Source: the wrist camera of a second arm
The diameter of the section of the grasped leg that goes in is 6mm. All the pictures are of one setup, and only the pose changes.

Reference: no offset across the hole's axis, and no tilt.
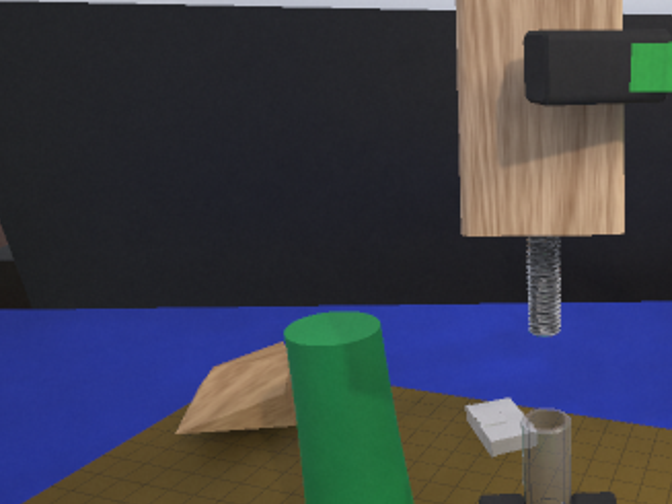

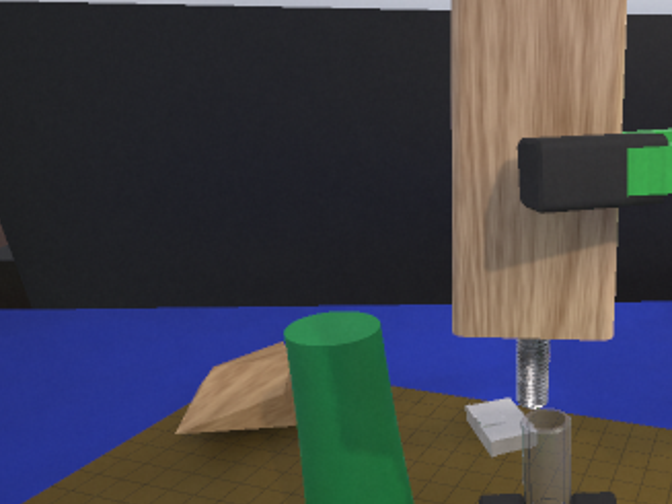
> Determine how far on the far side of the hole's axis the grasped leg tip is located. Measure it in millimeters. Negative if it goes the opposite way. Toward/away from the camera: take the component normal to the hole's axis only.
-3.0

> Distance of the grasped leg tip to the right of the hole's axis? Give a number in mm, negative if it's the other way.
-2.6

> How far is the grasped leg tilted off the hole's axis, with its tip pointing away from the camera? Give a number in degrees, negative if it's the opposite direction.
+7
